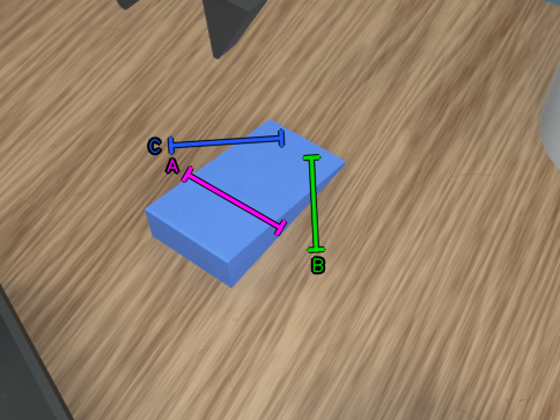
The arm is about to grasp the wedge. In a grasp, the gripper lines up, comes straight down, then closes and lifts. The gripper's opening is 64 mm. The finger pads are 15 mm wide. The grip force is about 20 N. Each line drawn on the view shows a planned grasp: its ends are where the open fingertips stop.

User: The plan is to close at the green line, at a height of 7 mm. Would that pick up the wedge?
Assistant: No.
